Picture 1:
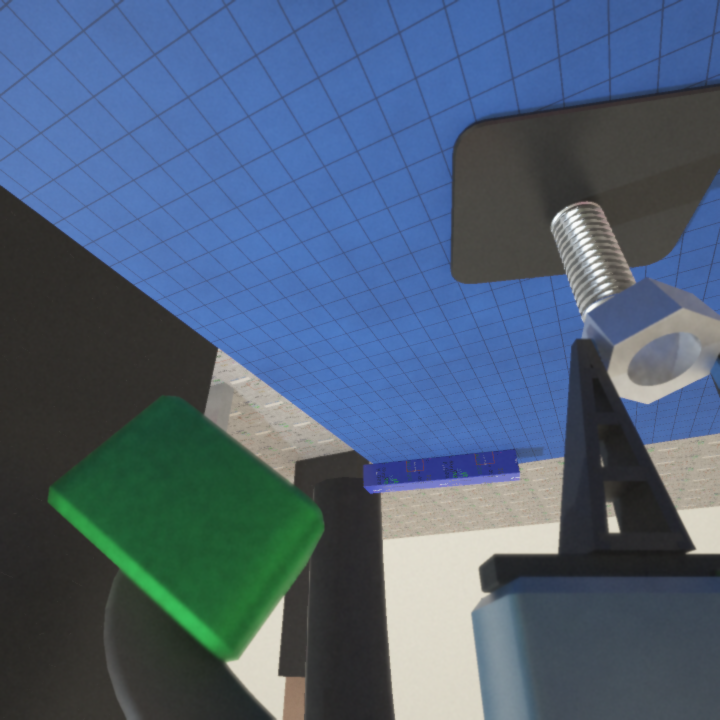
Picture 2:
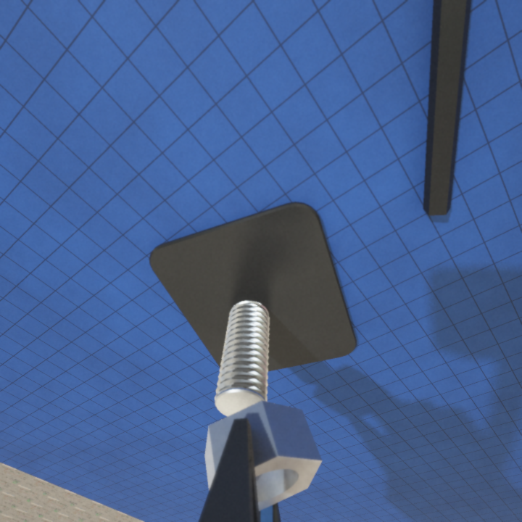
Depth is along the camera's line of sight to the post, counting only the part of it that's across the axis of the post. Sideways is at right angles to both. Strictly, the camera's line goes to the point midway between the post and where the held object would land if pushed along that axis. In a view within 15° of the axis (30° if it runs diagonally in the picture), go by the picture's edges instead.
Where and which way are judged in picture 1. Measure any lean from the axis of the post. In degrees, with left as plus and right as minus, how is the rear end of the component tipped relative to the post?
-14°

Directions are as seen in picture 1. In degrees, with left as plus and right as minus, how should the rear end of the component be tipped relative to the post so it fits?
+14°

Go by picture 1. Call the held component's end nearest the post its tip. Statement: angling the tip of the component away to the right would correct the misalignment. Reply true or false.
true

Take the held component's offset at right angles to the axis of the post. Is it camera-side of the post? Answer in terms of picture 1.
Yes.

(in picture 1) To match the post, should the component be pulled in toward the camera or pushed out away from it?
Pushed out

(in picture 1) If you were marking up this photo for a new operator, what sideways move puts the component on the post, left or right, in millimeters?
Left, 3.5 mm

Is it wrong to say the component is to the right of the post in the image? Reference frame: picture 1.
No

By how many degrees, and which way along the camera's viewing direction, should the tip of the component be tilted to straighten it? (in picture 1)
11° toward the camera

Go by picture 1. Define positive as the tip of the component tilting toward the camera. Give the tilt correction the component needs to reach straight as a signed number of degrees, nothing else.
11

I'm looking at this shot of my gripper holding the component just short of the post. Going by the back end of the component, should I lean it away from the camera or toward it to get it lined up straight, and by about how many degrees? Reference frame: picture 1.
Away from the camera, 11°
